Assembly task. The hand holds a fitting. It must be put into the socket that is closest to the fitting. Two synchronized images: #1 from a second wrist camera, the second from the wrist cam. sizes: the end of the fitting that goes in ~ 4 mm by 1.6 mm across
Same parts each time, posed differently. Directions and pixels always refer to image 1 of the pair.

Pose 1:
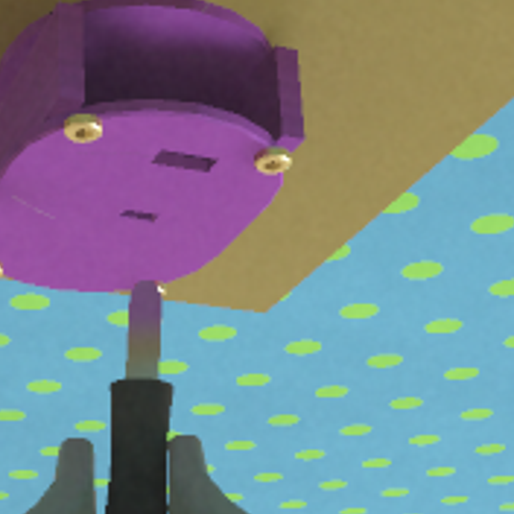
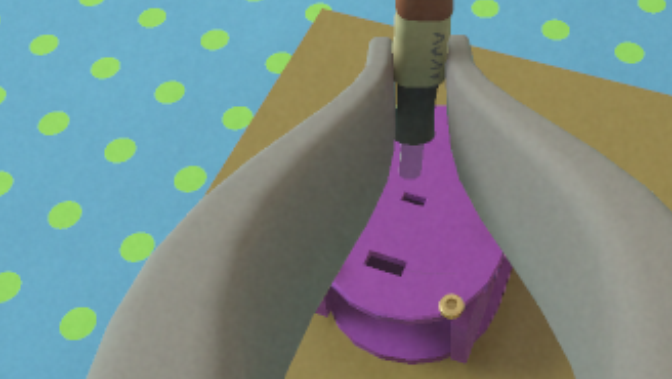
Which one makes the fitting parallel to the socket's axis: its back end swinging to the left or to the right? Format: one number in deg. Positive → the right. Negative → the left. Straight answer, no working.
+4
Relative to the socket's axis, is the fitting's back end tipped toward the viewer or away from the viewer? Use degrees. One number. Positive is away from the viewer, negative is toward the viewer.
-6
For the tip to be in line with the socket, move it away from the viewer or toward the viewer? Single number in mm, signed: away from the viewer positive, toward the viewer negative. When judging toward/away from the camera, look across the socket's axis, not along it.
+3.0

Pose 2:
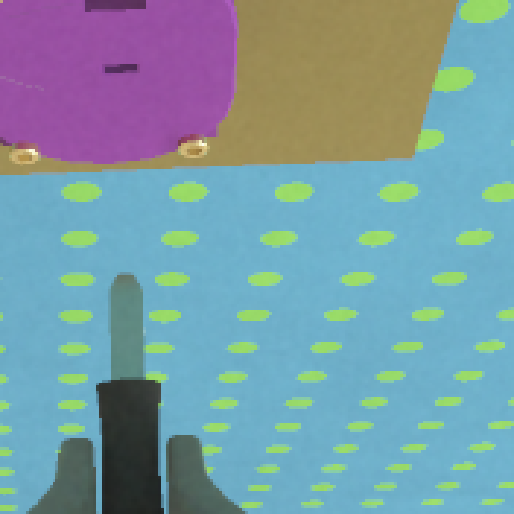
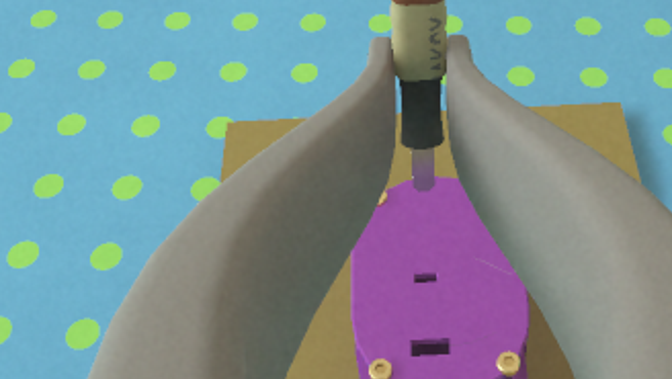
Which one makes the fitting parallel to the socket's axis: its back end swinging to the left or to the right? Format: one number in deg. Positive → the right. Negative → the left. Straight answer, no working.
0
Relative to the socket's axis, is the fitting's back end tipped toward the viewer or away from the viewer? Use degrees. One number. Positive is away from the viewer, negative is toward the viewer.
0
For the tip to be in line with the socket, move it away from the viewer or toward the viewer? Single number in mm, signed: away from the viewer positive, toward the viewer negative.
+0.1

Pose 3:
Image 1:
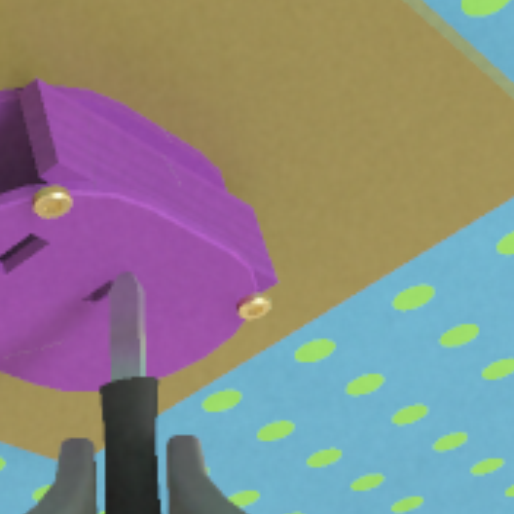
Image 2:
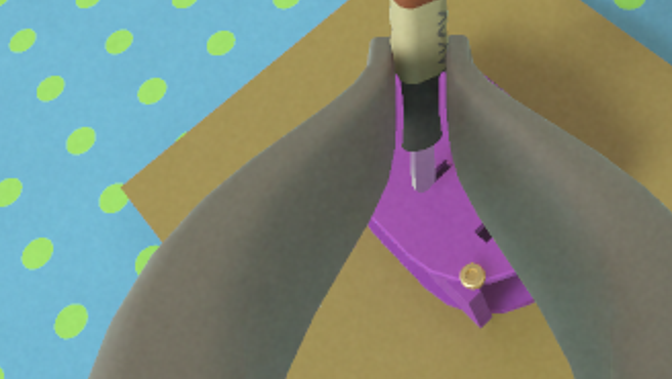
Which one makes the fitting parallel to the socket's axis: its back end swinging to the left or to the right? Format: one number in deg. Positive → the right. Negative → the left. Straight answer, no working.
+12
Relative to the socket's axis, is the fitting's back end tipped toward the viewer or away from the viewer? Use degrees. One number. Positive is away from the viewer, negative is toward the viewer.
+8
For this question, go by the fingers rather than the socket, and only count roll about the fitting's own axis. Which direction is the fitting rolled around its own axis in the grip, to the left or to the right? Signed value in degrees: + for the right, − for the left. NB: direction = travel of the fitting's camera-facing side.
-28
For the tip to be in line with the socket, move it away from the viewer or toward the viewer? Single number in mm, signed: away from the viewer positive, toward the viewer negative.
+3.5
